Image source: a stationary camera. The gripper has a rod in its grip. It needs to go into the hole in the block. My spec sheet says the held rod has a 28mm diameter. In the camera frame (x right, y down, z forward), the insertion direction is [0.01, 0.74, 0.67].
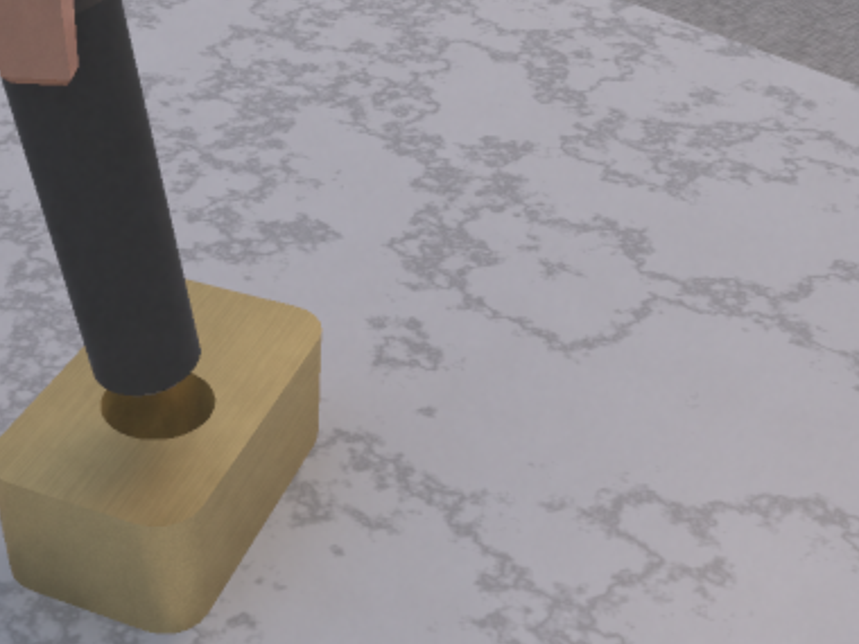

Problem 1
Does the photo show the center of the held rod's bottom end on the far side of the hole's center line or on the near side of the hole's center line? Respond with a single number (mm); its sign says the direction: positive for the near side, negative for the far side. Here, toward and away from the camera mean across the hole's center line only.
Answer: 6.2
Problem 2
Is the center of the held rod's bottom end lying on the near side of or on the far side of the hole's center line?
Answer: near side
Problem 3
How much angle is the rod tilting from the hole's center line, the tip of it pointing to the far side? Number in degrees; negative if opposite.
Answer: 2
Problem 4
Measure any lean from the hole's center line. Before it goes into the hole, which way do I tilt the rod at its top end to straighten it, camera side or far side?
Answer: Far side
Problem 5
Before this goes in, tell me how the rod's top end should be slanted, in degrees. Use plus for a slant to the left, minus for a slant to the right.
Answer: -8°
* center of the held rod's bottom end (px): (148, 364)
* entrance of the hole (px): (157, 402)
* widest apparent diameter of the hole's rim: 115 px
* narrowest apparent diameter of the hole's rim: 72 px
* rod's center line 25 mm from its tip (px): (126, 285)
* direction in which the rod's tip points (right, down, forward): [0.15, 0.70, 0.70]
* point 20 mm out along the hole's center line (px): (153, 342)
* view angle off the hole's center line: 51 degrees
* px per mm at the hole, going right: 3.7
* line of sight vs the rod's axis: 52 degrees
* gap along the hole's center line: 17.5 mm
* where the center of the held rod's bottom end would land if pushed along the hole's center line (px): (152, 417)
